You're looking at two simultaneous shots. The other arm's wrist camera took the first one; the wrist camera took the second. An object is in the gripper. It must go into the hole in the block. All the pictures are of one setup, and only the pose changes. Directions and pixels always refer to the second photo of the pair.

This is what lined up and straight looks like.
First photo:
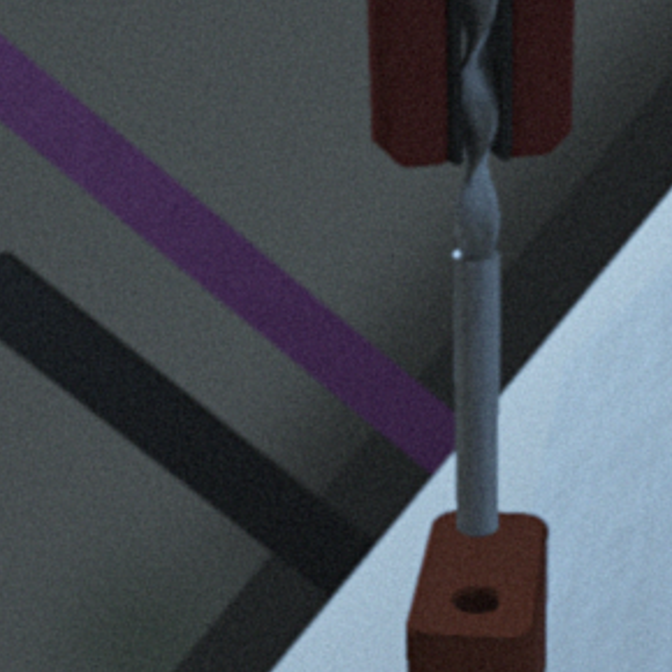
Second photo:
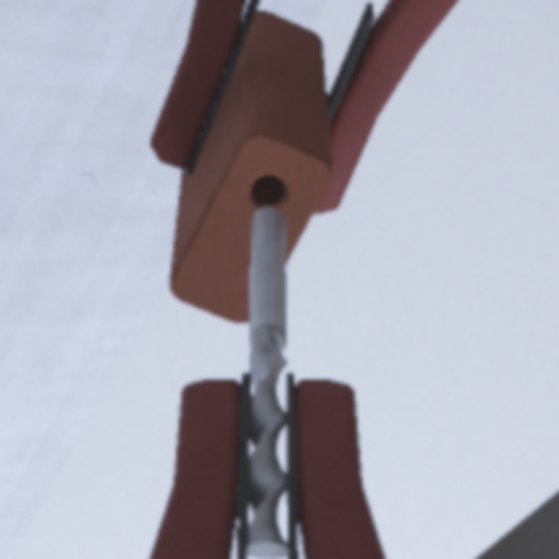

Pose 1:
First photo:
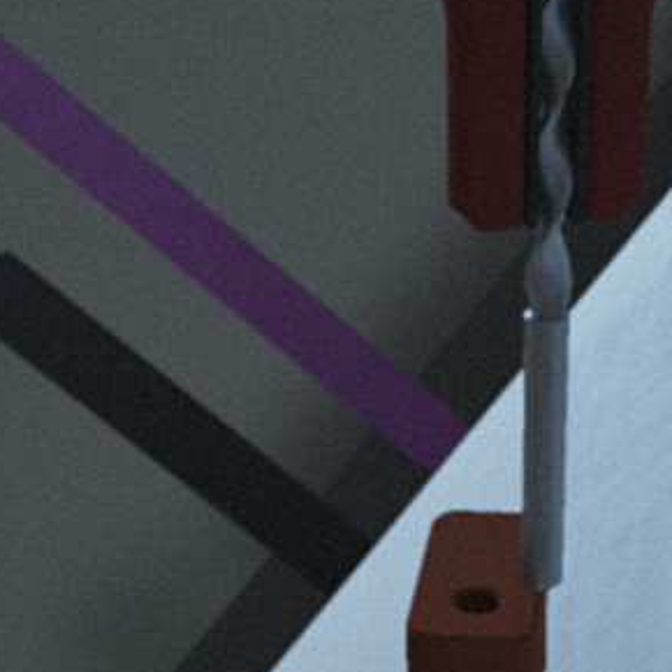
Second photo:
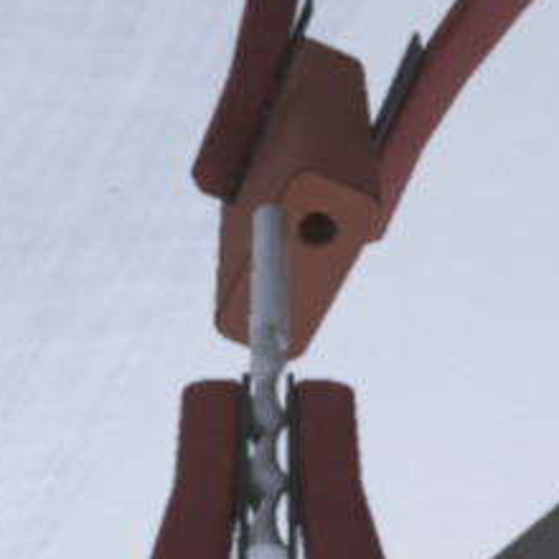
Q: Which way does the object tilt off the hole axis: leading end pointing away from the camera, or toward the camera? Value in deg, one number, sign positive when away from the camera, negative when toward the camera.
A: 0.0

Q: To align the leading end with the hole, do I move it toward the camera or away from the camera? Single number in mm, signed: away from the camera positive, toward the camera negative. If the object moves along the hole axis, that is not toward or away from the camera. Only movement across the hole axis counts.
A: 3

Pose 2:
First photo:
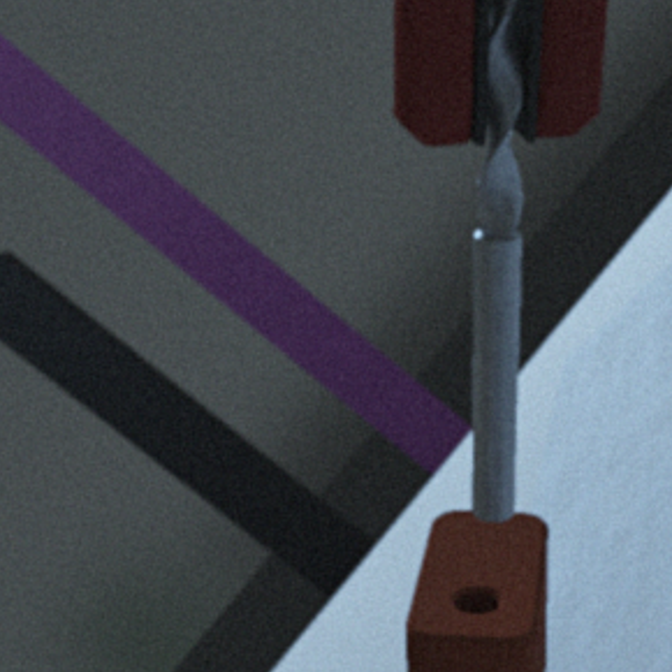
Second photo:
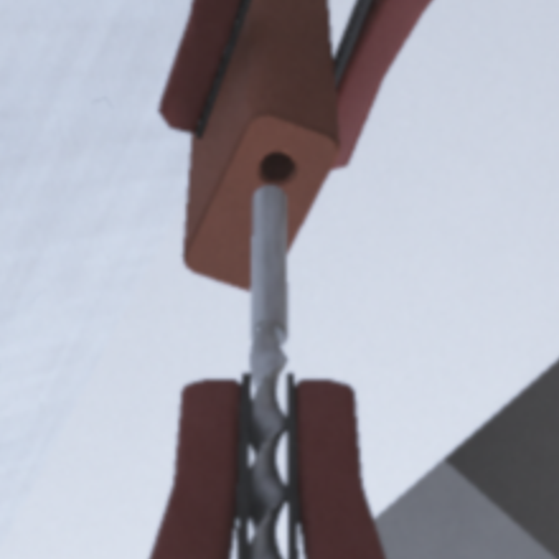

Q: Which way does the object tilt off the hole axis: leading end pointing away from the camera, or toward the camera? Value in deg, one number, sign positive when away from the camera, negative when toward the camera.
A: 1.2

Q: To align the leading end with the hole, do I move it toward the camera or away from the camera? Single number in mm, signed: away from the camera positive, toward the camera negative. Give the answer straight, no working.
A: 2
